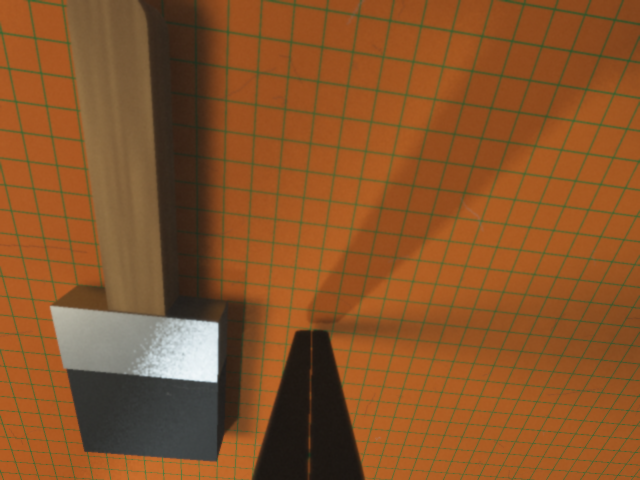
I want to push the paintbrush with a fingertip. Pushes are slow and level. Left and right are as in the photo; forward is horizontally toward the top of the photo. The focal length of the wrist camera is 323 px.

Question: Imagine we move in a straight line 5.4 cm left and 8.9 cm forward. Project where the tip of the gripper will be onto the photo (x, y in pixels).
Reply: (101, 58)

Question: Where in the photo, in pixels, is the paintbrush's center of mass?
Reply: (147, 321)

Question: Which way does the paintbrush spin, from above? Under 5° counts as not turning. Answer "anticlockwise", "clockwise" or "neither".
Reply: anticlockwise
